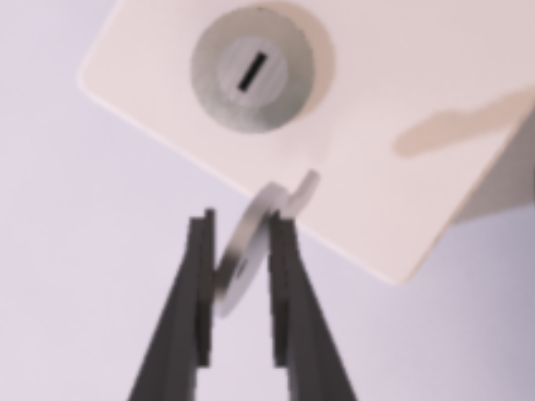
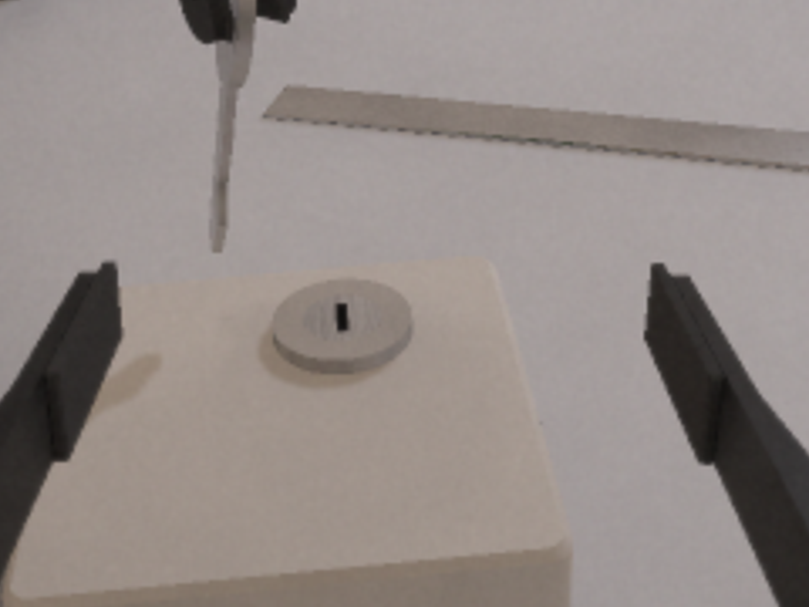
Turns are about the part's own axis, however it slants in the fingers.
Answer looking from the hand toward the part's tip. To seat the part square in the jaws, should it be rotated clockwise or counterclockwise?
counterclockwise
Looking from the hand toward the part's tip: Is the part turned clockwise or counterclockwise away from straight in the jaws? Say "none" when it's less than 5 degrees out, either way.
clockwise
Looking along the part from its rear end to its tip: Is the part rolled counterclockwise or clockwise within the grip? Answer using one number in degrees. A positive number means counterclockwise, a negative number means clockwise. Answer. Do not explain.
-20
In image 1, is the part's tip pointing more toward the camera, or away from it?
away
